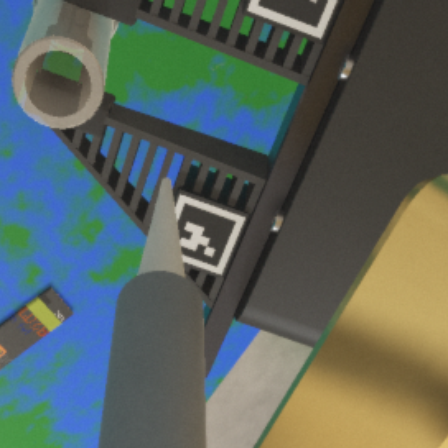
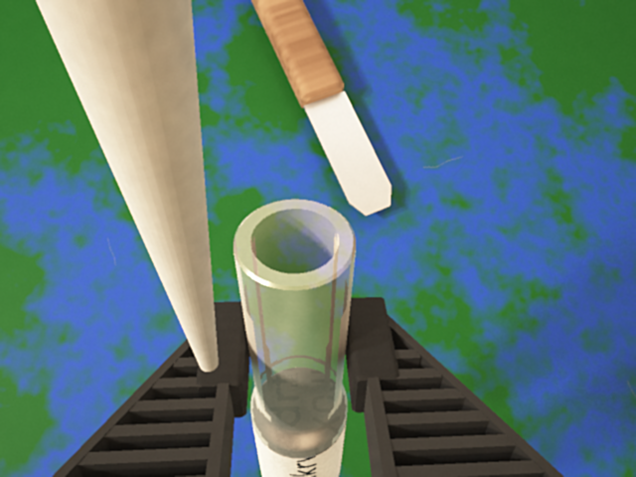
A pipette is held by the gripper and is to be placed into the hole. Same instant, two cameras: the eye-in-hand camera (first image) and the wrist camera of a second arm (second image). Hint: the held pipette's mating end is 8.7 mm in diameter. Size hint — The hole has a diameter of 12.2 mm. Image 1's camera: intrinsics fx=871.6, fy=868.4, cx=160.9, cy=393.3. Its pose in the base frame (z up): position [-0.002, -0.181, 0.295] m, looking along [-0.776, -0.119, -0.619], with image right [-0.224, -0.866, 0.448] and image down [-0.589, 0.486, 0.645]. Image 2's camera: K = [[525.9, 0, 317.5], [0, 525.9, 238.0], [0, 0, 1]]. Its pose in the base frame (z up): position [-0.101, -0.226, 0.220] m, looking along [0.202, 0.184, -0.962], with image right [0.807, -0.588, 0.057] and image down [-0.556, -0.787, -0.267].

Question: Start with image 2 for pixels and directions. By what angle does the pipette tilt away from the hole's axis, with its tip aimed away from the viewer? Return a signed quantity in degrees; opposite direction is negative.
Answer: -2
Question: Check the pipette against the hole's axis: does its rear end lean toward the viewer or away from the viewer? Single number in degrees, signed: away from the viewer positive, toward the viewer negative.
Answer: 2
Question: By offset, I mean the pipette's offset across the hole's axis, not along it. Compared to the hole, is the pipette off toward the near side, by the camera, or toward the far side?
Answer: Toward the near side, 22 mm.
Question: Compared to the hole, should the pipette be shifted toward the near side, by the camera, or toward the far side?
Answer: Toward the far side, 22 mm.
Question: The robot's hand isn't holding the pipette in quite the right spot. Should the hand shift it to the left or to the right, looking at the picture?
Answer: It should shift it to the right.
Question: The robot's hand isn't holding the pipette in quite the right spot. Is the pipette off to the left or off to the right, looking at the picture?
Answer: It's off to the left.
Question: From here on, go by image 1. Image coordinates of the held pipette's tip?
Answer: [166, 181]
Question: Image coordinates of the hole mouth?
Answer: [58, 84]
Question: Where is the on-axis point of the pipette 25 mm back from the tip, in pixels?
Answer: [163, 245]
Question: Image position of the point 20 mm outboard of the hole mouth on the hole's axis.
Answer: [47, 125]
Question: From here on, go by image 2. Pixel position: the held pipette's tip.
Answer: [209, 363]
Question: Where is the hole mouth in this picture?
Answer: [294, 239]
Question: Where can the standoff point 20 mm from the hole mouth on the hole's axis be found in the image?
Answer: [291, 117]
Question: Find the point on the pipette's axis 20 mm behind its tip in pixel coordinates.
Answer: [169, 207]
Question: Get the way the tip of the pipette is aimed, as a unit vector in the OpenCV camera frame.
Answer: [-0.01, 0.70, 0.71]
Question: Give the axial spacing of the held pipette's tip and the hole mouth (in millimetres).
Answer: 9
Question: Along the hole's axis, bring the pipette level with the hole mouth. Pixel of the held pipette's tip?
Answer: [220, 403]
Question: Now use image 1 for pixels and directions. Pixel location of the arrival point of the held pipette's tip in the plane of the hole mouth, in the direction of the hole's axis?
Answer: [165, 163]
